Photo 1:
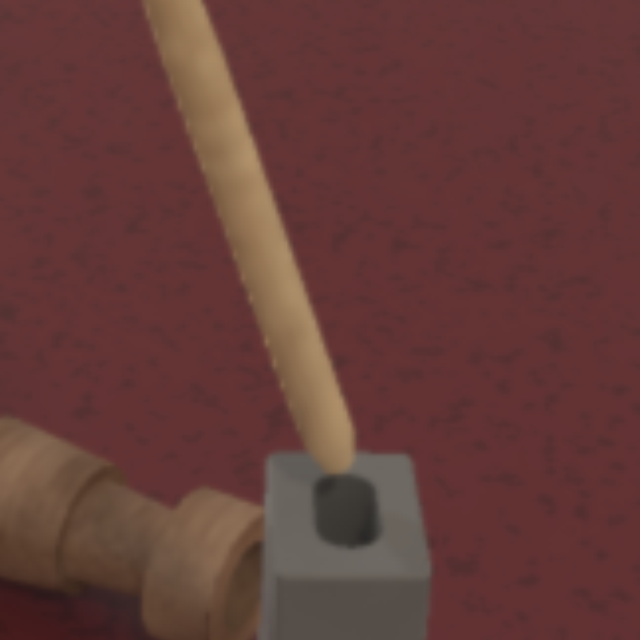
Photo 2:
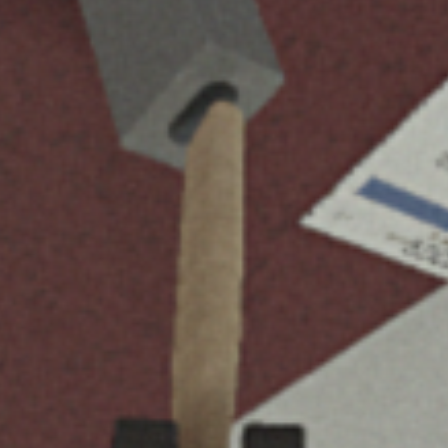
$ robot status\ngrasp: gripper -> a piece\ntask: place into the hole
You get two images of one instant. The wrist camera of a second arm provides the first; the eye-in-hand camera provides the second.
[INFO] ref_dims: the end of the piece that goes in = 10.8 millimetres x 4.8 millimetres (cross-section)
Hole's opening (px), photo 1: (346, 509)
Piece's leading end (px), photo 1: (333, 455)
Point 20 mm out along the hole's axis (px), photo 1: (358, 329)
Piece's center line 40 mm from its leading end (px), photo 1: (205, 93)
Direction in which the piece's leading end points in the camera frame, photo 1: [0.29, 0.85, 0.44]
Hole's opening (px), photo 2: (202, 113)
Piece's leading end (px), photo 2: (215, 120)
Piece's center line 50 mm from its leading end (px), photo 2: (204, 378)
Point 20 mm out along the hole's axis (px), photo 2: (239, 221)
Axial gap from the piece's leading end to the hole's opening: 4.4 mm
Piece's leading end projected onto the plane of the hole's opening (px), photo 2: (207, 97)
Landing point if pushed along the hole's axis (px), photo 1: (331, 493)

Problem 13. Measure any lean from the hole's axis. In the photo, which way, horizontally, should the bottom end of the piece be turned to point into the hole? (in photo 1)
Left

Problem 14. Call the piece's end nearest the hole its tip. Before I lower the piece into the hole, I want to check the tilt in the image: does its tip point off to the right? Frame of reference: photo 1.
Yes

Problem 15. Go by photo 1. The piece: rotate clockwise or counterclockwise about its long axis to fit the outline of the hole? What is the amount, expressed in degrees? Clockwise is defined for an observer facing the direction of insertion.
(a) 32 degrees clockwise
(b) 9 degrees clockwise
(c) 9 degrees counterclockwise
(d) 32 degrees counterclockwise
b

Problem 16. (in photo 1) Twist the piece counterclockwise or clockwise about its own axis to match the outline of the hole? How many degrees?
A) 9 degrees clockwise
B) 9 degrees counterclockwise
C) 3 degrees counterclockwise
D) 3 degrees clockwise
A

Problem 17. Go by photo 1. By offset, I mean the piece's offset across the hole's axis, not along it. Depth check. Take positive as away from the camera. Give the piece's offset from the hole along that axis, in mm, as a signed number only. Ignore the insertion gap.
+2.6

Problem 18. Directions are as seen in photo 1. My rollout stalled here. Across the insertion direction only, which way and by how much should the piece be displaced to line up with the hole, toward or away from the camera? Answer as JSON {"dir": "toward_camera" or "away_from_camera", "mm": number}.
{"dir": "toward_camera", "mm": 2.6}
